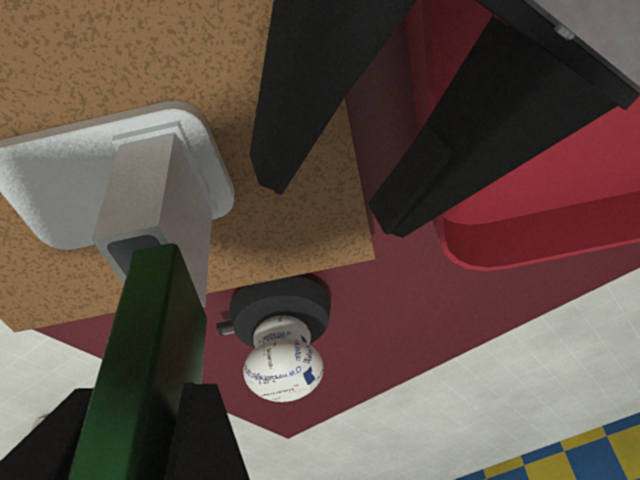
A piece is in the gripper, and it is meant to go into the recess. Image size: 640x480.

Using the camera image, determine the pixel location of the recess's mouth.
(152, 275)

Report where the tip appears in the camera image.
(172, 286)

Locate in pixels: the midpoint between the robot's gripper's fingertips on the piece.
(152, 406)

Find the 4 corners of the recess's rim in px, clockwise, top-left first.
(103, 243), (153, 232), (196, 304), (151, 313)

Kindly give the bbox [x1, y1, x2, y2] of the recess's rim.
[103, 232, 196, 313]

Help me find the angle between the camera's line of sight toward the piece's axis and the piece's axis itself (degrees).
40

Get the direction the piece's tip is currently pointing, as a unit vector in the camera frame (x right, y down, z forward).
[-0.11, -0.57, 0.81]

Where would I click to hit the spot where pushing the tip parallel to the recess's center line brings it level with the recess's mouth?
(174, 272)

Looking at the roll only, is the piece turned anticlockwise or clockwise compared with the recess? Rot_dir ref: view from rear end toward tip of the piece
clockwise

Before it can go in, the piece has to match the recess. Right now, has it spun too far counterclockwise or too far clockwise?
clockwise

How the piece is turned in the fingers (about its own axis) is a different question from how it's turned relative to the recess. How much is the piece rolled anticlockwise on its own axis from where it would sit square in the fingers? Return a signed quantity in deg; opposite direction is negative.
+10

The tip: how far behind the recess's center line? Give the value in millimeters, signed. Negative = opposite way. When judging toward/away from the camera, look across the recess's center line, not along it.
-2.9

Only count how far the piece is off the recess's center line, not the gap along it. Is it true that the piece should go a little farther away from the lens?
Yes

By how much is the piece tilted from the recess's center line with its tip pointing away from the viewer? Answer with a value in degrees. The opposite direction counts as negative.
+9

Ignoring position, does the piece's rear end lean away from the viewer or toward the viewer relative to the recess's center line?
toward

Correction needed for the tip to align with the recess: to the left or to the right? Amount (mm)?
6.2 mm left

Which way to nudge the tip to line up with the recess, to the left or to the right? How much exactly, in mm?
6.2 mm left

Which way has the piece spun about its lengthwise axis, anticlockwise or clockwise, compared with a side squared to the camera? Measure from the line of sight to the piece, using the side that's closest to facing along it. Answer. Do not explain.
anticlockwise

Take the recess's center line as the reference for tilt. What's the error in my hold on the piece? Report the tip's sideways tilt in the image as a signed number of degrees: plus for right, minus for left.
2°

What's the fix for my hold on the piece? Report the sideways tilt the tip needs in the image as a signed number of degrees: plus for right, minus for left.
-2°
